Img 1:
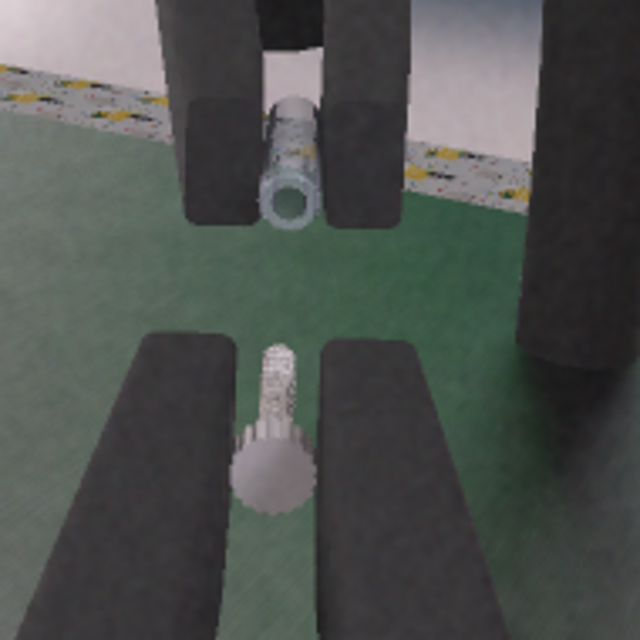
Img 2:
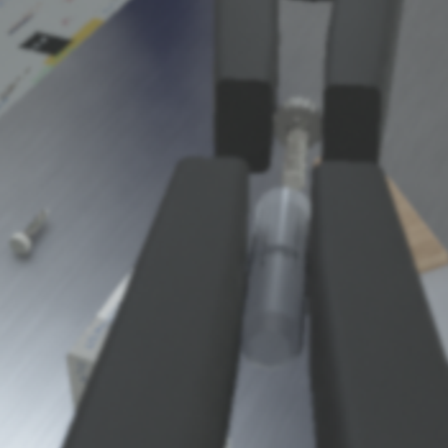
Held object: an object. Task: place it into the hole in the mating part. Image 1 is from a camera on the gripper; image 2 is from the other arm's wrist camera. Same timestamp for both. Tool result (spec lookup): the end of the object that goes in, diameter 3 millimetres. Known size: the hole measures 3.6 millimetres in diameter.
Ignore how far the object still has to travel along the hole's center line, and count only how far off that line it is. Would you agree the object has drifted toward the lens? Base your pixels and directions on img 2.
No
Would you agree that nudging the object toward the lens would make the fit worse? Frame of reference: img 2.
No
